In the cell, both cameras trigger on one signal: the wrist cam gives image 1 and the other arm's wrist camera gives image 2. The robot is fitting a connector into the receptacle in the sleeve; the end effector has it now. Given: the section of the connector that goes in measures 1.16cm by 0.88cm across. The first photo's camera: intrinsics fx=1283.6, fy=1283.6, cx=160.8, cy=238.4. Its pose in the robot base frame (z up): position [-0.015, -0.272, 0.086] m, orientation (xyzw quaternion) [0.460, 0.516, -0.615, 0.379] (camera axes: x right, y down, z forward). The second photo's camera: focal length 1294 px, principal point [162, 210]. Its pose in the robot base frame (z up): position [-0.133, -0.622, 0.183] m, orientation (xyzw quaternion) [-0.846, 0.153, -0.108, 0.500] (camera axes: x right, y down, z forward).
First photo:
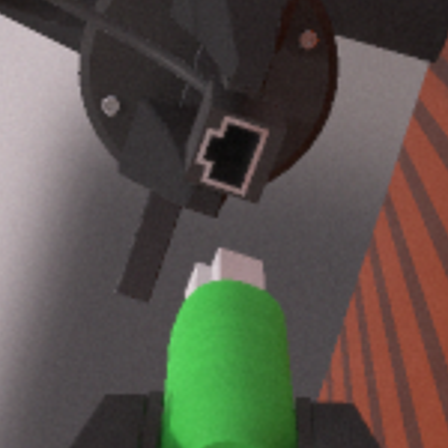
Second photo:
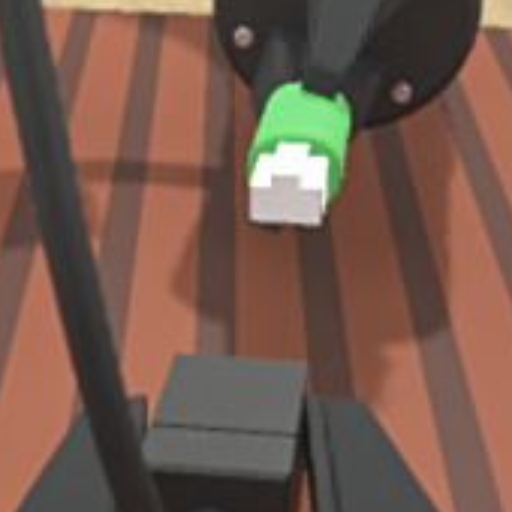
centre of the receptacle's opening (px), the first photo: [234, 156]
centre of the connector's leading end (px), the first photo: [227, 288]
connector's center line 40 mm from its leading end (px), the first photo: [228, 429]
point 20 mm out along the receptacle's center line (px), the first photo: [235, 191]
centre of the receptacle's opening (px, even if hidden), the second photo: [240, 412]
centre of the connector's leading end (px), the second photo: [286, 204]
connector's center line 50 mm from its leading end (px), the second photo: [308, 113]
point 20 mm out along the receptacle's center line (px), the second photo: [259, 336]
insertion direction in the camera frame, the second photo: [-0.18, 0.37, -0.91]
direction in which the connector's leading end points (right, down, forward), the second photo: [-0.18, 0.37, -0.91]
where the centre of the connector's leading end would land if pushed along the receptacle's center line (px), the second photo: [238, 400]
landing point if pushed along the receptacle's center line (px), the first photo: [226, 151]
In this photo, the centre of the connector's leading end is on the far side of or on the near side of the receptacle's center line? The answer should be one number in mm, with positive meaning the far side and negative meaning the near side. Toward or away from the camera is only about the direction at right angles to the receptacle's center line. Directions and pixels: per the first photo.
-0.9
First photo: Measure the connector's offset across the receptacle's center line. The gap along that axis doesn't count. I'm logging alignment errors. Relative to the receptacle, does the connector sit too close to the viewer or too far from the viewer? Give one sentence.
It sits too close to the viewer.
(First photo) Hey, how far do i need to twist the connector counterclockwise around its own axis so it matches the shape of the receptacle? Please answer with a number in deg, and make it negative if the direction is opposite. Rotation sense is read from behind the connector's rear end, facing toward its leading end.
0
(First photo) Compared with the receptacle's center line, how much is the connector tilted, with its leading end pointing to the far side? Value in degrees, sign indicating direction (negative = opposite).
0
